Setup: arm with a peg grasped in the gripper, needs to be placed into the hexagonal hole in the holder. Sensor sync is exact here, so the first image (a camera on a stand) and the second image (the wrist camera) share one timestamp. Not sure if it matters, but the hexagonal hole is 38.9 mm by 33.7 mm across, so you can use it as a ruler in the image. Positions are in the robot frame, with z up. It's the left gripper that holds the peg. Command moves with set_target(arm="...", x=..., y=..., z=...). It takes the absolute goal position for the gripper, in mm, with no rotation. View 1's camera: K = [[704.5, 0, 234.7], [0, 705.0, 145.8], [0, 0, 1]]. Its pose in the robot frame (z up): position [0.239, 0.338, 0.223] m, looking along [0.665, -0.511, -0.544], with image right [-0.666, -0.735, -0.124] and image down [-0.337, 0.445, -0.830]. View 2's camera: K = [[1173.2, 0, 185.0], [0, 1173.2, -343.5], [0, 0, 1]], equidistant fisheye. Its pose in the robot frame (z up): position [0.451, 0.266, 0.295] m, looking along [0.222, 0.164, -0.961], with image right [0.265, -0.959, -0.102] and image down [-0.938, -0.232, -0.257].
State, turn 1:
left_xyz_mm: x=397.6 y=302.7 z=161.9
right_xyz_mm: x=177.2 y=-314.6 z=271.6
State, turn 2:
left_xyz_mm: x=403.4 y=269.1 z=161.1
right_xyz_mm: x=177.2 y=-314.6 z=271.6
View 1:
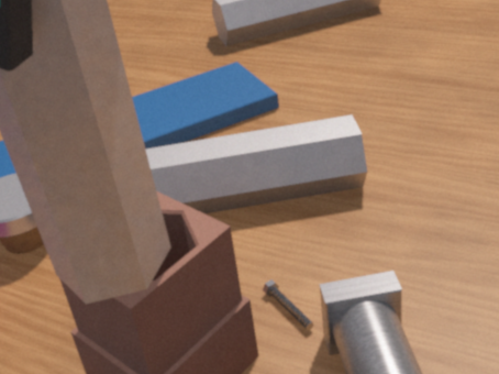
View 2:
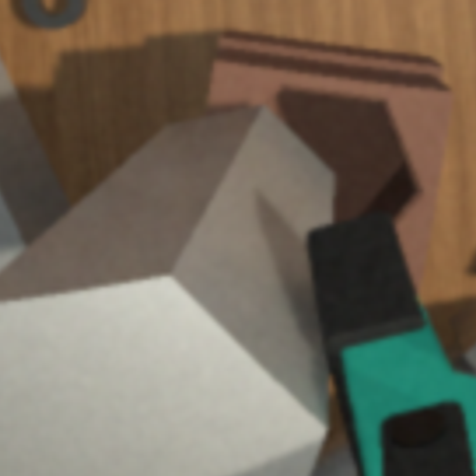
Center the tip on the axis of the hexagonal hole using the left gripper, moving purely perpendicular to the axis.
set_target(arm="left", x=409.5, y=254.8, z=161.1)
